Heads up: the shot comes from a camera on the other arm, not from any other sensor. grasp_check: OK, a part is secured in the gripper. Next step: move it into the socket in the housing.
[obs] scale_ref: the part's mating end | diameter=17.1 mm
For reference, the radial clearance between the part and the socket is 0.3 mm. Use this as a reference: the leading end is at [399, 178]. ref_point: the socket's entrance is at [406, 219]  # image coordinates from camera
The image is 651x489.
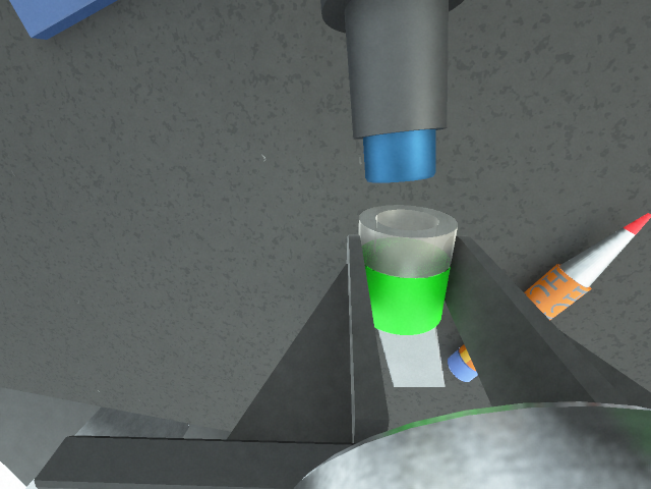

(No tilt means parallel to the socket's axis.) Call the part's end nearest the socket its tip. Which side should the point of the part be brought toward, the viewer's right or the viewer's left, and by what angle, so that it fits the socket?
The viewer's left, 7°
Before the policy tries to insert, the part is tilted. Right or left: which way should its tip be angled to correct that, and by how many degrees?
Left, 7 degrees
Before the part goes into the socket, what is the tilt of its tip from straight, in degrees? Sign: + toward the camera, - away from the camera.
+6°
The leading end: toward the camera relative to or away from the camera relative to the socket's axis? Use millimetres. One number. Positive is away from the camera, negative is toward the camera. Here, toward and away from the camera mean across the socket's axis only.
-7.6
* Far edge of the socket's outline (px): [407, 209]
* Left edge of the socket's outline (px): [375, 216]
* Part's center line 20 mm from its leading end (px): [397, 91]
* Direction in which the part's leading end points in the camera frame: [0.10, 0.95, 0.28]
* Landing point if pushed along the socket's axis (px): [395, 227]
